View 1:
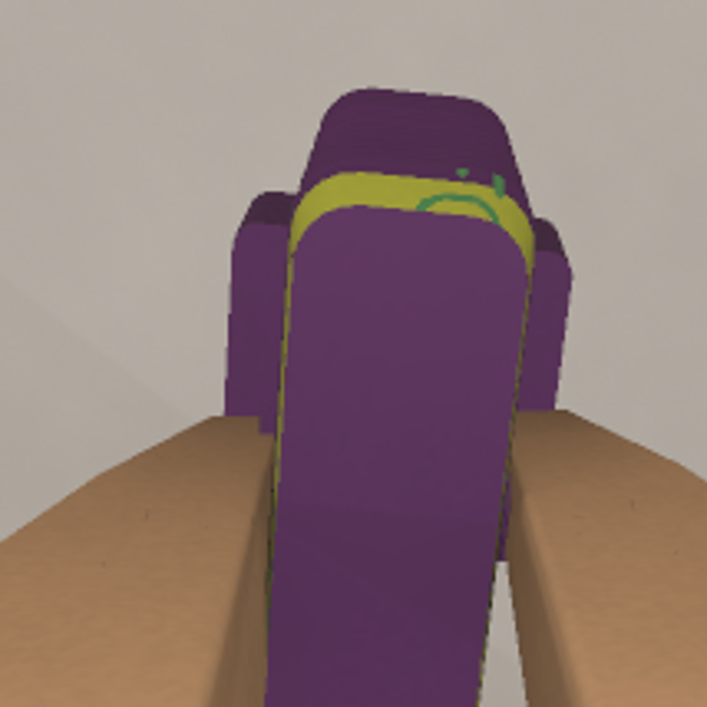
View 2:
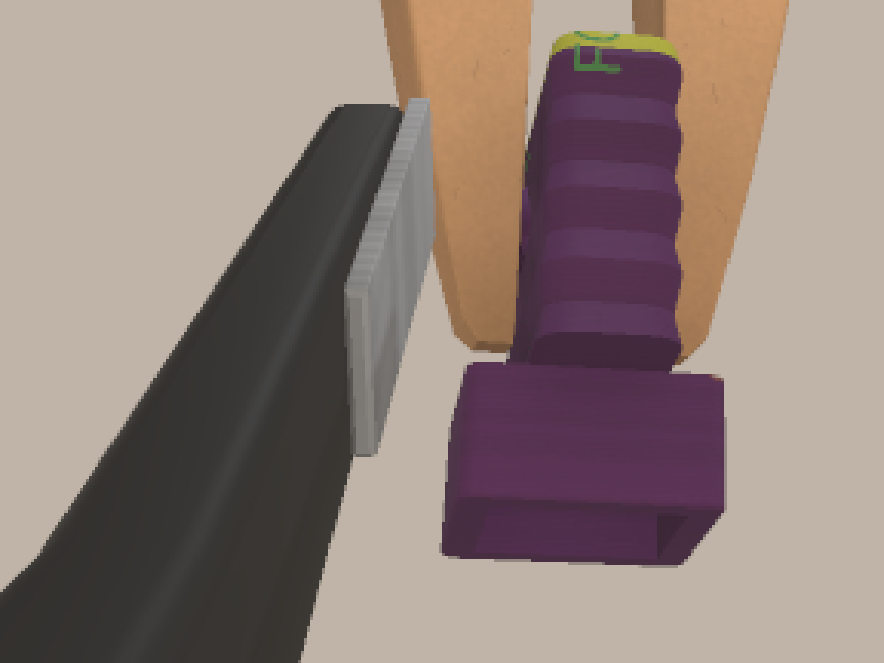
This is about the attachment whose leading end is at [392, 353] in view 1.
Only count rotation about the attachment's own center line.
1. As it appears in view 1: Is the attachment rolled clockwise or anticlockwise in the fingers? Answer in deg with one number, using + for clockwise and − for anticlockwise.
6
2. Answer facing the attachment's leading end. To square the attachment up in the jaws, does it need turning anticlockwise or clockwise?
clockwise
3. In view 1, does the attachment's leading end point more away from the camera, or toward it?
away
